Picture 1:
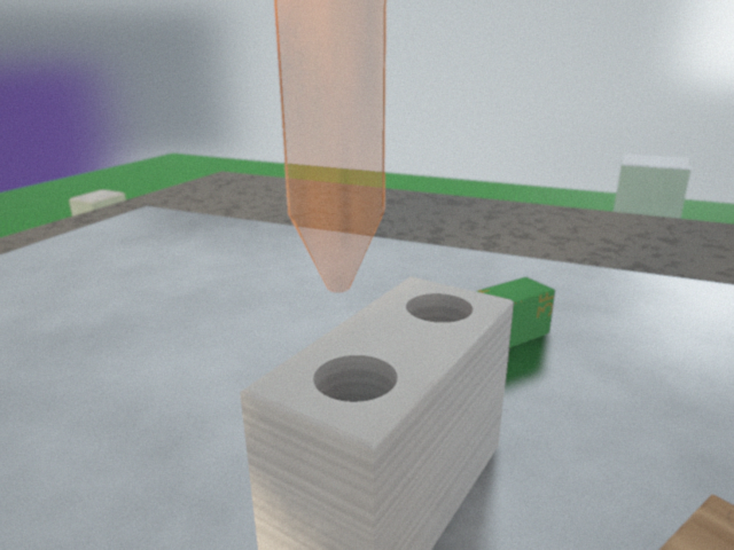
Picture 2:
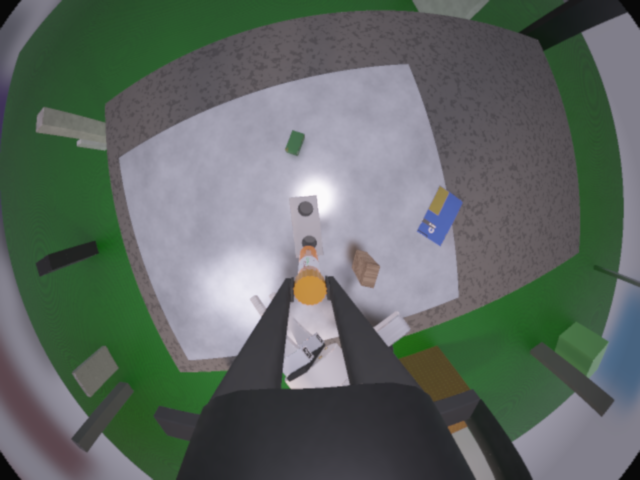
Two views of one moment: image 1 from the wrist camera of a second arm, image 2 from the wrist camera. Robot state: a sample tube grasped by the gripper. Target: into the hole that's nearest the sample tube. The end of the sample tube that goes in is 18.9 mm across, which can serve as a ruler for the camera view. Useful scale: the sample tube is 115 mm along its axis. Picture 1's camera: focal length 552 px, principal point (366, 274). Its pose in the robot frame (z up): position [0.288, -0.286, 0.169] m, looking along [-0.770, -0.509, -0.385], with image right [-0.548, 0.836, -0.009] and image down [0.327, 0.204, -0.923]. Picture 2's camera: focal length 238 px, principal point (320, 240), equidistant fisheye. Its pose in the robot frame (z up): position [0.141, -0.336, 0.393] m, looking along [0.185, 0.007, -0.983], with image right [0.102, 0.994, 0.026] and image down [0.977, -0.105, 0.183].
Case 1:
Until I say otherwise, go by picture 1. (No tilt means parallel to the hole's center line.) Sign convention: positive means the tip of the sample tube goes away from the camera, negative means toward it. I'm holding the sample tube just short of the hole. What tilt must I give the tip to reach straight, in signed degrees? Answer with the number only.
-3
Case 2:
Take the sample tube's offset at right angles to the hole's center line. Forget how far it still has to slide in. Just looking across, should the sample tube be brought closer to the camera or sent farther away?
farther away
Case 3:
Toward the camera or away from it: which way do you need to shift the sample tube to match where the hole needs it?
Away
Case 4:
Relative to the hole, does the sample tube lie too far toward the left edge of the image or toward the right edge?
It lies too far toward the left edge.
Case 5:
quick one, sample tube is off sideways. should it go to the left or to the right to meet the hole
to the right
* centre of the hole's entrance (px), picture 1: (355, 376)
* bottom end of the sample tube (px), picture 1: (338, 287)
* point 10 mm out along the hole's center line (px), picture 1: (354, 338)
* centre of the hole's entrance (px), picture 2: (309, 243)
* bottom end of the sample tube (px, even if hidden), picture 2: (308, 250)
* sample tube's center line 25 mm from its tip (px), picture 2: (308, 256)
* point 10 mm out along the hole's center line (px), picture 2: (309, 244)
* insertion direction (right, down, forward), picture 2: [-0.03, -0.18, 0.98]
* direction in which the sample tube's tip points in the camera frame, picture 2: [-0.06, -0.21, 0.98]
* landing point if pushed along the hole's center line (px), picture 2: (308, 245)
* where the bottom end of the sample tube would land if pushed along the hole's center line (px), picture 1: (341, 382)
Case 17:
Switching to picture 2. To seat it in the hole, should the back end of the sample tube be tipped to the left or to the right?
left
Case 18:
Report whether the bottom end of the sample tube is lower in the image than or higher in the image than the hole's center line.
lower
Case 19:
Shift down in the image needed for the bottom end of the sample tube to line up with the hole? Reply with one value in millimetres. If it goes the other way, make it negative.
-3.8
